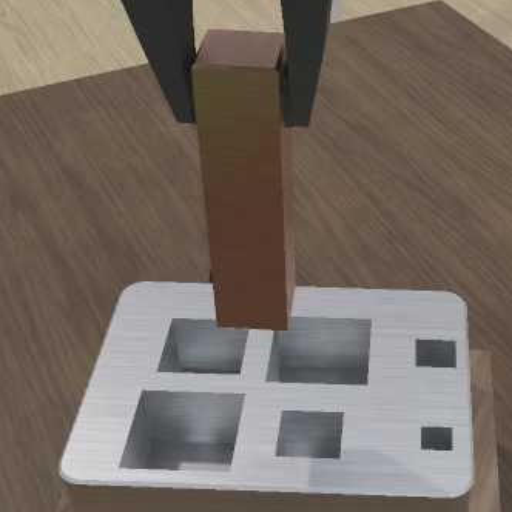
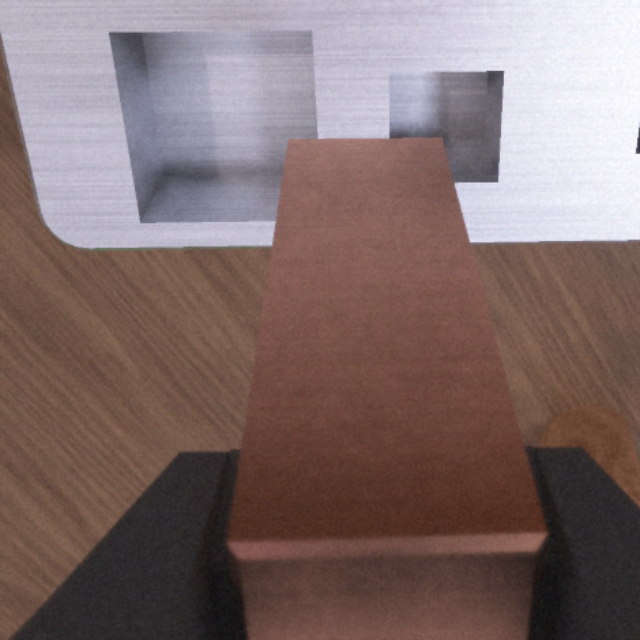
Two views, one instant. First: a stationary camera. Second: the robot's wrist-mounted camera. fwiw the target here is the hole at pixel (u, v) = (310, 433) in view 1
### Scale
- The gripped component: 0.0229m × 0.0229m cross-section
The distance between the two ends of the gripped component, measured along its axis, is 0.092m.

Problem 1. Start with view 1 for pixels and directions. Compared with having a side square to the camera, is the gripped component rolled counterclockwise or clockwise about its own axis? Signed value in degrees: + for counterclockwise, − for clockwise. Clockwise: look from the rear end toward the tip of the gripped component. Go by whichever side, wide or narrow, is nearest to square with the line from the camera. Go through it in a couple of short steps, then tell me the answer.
Across its tip, its midline runs from (225, 306) to (289, 310)
Square to the camera, that would run from (225, 310) to (289, 306)
So it's rolled about 10° clockwise
Answer: -10

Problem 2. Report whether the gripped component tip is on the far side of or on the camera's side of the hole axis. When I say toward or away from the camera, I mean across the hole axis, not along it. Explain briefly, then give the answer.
View 1: tip at (257, 308), hole at (310, 433)
View 2: tip at (366, 208), hole at (445, 129)
Let g be the gap along the axis, d the offset away from view 1's camera, and s the offset to the right in view 1
s ≈ -15.1 mm
In view 1 it looks 42.6 mm out along the axis: 0.68 g + 0.73 d + 0.02 s = 42.6
In view 2 it looks 8.9 mm out along the axis: 0.31 g - 0.95 d + 0.07 s = 8.9
Solving: g = 55.1 mm, d = 7.5 mm
Answer: far side

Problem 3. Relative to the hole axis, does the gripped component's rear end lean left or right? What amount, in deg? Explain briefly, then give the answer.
Tip at (257, 308)
50 mm back along its center line: (249, 179)
If it were straight, that would be at (245, 179)
The difference has a component of 3.6 px right
At about 3.38 px/mm, that's 3.6 / 3.38 = 1.1 mm
Its rear end leans asin(1.1 / 50) = 1° that way, so its tip points left
Answer: right, 1°

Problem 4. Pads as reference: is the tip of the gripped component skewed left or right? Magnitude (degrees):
left, 1°
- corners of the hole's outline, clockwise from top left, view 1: (281, 410), (343, 412), (339, 458), (274, 456)
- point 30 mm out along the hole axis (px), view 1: (307, 374)
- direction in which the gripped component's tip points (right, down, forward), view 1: [-0.04, 0.74, 0.67]
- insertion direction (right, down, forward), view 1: [-0.01, 0.74, 0.67]
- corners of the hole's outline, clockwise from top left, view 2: (388, 72), (504, 70), (498, 182), (390, 183)
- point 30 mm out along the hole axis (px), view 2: (456, 180)
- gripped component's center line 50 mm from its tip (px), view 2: (375, 376)
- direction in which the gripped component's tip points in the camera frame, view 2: [-0.05, -0.56, 0.83]
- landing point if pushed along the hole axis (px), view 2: (367, 106)
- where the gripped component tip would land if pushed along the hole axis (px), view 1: (267, 422)

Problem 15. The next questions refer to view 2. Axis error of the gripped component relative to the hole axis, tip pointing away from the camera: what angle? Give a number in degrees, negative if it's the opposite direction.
0
